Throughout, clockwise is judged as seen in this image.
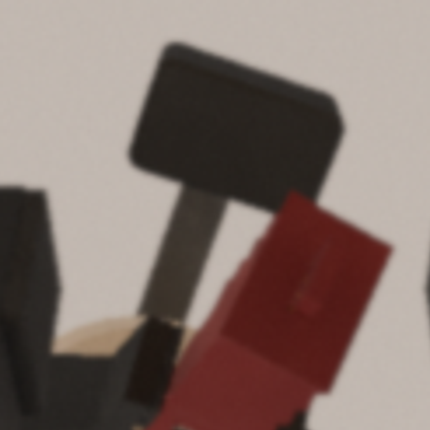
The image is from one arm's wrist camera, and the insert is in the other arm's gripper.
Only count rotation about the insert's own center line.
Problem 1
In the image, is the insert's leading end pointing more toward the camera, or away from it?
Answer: Toward
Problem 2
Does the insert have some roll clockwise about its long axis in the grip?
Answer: Yes
